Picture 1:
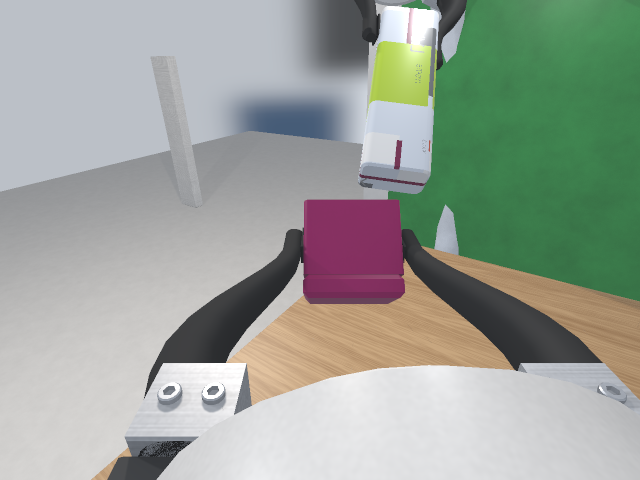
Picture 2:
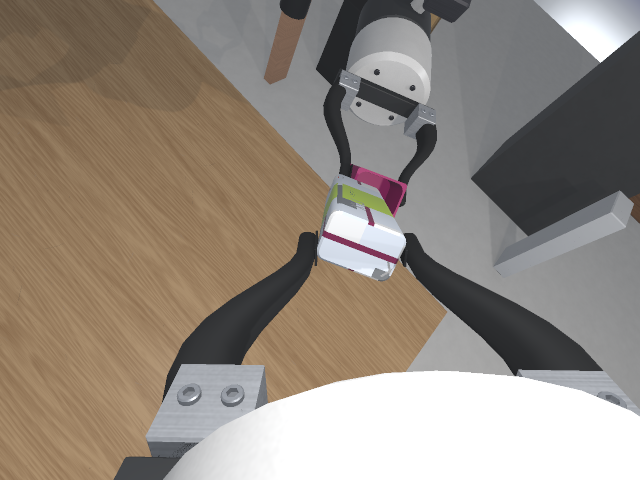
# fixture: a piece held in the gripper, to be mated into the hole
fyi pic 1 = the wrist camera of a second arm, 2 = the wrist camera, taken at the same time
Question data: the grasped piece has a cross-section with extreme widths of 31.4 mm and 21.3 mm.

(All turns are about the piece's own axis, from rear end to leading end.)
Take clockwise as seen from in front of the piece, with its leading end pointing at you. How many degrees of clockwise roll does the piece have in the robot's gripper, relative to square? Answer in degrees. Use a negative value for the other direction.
-20.6
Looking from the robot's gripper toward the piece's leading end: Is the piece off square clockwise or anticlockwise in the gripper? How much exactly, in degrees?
20.6° clockwise
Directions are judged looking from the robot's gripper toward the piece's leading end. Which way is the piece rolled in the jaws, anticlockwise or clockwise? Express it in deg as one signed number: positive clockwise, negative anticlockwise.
20.6
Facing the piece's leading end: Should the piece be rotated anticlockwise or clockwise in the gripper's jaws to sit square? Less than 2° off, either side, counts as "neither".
Clockwise
